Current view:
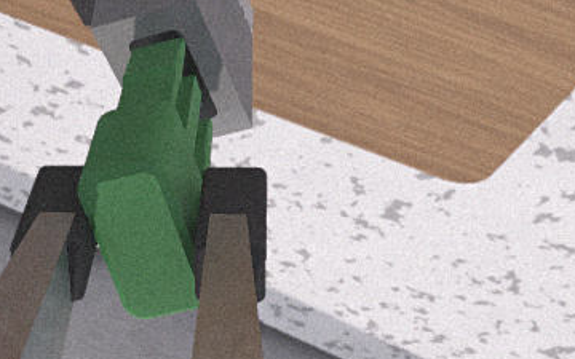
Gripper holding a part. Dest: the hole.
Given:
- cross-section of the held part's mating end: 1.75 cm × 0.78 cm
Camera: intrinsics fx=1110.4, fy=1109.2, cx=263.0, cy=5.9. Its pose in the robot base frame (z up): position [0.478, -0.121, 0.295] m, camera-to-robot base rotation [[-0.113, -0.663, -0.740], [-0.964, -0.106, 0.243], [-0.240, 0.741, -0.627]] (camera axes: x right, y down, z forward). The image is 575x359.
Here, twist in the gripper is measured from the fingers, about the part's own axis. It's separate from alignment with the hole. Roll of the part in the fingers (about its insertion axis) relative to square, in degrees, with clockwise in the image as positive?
-15.9°
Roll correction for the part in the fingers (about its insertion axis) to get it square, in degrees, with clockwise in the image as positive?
15.9°
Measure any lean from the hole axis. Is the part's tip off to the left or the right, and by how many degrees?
The right, 2.6°
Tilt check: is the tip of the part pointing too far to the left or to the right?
right
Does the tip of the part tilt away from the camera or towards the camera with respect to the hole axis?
Away
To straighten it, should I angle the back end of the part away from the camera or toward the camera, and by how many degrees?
Away from the camera, 12.0 degrees
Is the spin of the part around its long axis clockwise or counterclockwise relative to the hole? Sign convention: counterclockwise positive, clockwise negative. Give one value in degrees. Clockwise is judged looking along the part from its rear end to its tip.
-2.4
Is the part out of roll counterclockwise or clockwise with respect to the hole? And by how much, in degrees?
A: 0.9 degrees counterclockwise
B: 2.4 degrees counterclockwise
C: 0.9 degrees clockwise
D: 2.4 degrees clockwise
D
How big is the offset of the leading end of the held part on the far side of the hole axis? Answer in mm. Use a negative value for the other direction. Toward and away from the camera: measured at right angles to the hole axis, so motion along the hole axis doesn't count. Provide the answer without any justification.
0
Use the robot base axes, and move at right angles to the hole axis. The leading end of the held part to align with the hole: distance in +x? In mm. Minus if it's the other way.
0
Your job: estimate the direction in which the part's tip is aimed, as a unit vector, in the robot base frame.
[-0.42, 0.25, -0.87]
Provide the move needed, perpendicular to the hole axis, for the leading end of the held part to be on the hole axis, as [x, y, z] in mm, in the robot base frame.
[0.1, 0.0, 0.0]
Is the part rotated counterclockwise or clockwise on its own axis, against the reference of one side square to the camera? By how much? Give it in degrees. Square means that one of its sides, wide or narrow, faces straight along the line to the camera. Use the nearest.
27.0 degrees counterclockwise
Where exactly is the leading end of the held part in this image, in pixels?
(173, 89)
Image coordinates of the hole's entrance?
(174, 80)
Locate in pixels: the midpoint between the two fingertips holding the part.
(153, 192)
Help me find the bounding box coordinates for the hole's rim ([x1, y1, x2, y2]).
[125, 28, 220, 129]
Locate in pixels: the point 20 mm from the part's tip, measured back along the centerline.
(160, 159)
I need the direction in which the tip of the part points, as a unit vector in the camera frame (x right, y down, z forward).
[0.01, -0.40, 0.92]
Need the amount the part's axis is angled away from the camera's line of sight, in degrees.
28.2
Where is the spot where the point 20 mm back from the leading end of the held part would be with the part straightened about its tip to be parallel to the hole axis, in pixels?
(164, 184)
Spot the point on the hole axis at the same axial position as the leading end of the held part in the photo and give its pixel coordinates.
(173, 88)
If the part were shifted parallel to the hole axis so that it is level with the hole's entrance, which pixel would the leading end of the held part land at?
(174, 80)
